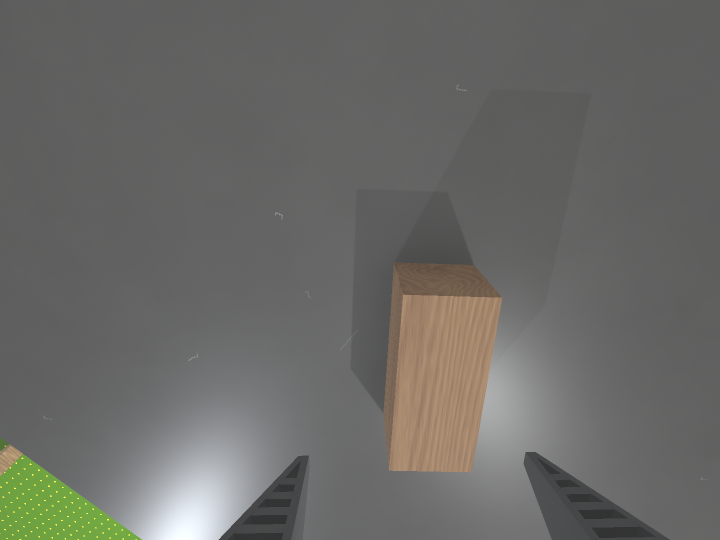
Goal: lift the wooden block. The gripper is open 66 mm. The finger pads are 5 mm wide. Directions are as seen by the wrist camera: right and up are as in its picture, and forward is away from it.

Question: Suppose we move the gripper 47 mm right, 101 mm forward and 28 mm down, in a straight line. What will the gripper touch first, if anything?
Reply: Nothing

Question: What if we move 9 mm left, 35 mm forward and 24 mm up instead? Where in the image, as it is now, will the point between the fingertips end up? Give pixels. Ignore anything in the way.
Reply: (380, 355)
